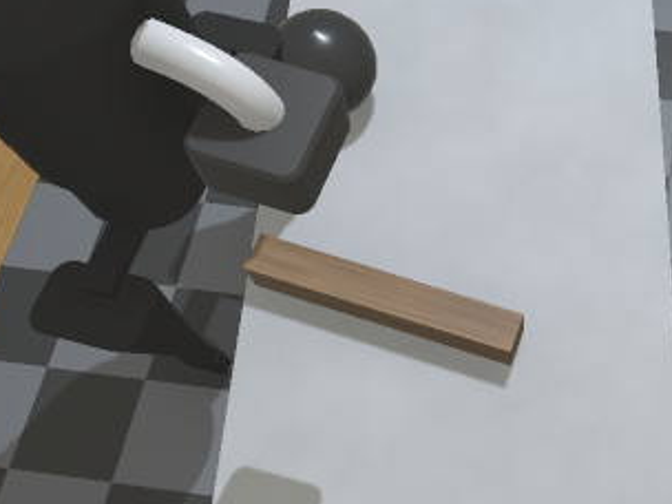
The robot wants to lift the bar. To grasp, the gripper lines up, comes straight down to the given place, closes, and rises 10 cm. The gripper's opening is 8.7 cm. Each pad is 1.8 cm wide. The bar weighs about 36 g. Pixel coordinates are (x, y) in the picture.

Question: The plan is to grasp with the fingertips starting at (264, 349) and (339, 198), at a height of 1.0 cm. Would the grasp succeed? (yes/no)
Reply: yes
